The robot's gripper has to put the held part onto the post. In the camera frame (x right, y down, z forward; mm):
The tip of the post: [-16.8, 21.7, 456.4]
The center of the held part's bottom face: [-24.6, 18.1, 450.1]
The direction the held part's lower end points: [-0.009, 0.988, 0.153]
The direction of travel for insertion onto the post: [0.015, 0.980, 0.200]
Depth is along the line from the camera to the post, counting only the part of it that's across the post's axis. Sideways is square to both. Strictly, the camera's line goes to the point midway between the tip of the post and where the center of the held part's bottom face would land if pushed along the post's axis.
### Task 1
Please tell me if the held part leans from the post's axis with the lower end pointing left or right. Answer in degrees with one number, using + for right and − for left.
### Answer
-1
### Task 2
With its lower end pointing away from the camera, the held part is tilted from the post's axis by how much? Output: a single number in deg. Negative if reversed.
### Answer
-3
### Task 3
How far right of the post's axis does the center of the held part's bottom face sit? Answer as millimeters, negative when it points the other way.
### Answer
-8.0
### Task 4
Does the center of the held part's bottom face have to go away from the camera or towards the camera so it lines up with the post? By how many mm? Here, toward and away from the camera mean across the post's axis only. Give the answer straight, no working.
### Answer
Away, 5.0 mm
